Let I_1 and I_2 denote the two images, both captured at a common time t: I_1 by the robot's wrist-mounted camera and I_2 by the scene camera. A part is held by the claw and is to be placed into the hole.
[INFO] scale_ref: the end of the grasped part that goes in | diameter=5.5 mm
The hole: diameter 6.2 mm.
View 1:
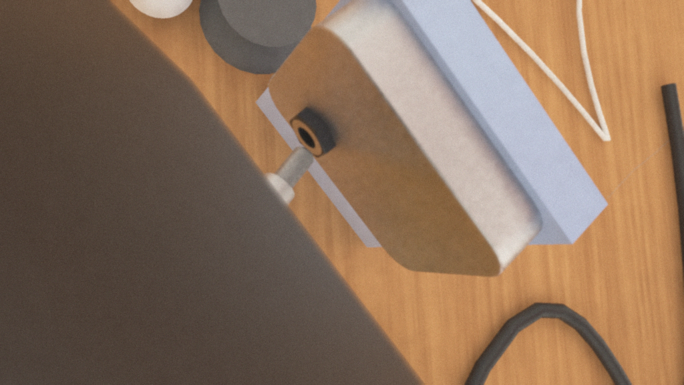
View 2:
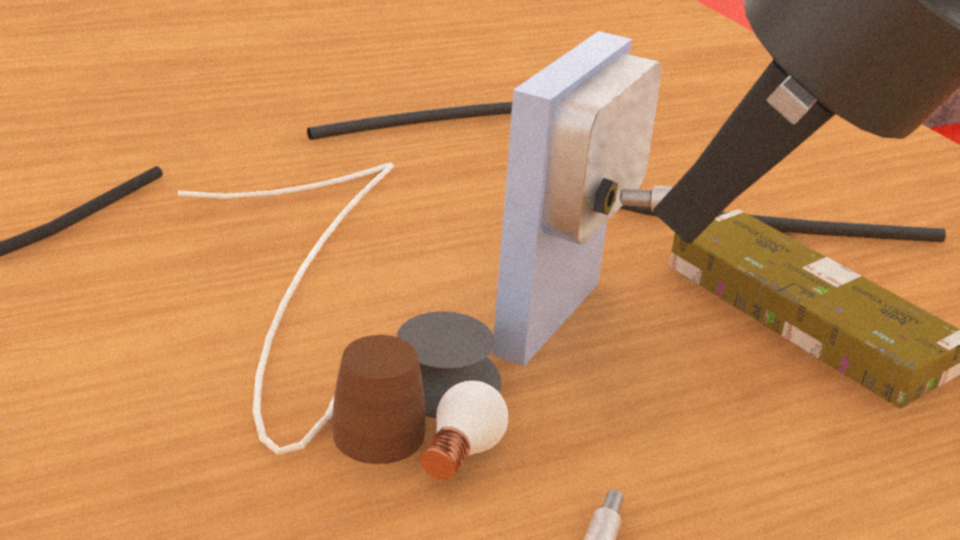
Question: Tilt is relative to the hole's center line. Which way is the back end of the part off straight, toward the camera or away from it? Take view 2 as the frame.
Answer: Away from the camera, by 5°.
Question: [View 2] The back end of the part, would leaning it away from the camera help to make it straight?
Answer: No
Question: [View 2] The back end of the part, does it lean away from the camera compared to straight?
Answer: Yes
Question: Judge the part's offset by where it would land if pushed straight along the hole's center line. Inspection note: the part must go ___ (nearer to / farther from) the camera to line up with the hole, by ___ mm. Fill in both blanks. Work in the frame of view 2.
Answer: Nearer to, 2 mm
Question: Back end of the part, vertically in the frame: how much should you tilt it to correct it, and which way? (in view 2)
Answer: 12°, down
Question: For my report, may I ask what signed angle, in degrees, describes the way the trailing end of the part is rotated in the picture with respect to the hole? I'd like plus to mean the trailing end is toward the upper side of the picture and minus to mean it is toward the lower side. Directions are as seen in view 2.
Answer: +12°
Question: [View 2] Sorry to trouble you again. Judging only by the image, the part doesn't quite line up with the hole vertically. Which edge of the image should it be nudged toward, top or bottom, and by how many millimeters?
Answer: Bottom, 2 mm
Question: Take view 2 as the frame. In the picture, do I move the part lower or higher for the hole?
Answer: Move it lower in the picture.
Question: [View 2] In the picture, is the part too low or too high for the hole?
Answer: It's too high in the picture.
